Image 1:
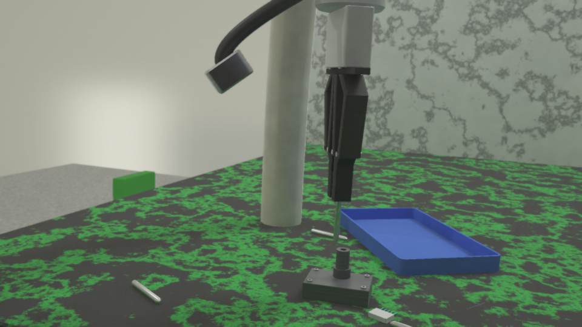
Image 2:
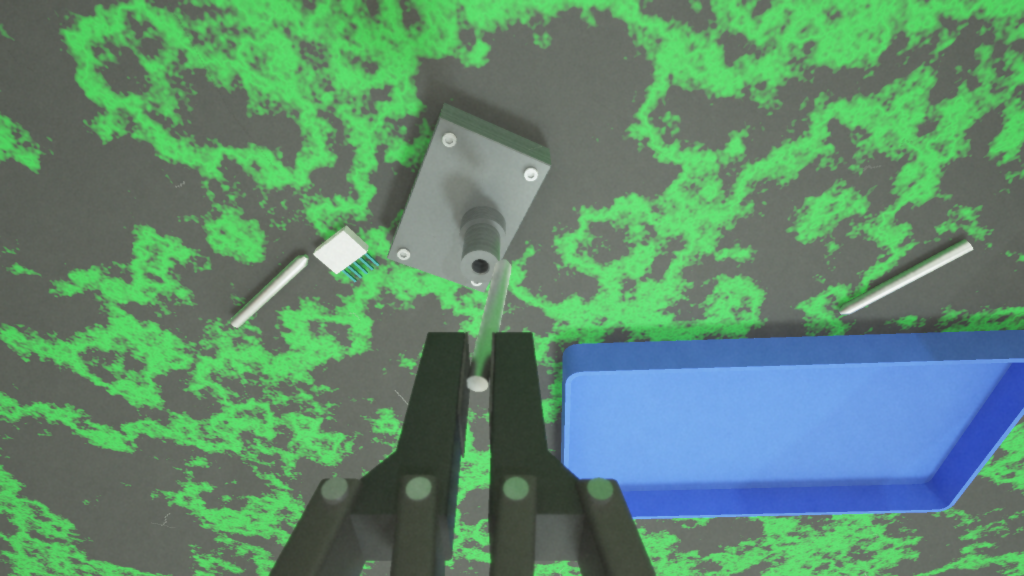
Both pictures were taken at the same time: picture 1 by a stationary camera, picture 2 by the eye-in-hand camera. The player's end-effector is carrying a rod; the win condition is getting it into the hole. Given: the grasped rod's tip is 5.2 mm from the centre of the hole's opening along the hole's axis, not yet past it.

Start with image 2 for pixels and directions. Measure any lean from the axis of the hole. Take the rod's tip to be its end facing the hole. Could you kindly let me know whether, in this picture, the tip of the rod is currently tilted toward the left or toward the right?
The tip is tilted toward the right.
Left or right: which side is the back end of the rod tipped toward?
Left
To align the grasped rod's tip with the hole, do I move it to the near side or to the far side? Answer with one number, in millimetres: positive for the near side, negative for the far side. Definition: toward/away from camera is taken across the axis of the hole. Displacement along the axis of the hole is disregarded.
-6
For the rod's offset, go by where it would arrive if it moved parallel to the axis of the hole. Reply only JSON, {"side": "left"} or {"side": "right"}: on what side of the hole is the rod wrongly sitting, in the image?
{"side": "right"}
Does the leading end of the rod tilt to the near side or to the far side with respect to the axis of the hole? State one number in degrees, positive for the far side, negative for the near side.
0
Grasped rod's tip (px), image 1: (335, 241)
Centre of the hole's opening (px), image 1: (343, 249)
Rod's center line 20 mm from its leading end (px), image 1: (337, 222)
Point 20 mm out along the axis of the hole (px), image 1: (344, 229)
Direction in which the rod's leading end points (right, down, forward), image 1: [-0.05, 0.96, 0.27]
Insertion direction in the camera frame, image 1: [-0.04, 0.99, 0.16]
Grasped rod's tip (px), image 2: (504, 261)
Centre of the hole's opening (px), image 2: (480, 267)
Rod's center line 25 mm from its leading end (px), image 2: (493, 309)
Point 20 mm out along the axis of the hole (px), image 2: (477, 303)
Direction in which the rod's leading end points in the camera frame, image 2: [0.11, -0.59, 0.80]
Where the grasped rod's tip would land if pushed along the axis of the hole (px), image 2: (504, 253)
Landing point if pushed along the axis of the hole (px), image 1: (335, 246)
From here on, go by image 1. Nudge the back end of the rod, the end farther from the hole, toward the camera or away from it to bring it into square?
Away from it
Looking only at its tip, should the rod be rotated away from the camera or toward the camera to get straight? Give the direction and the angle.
Toward the camera, 6°
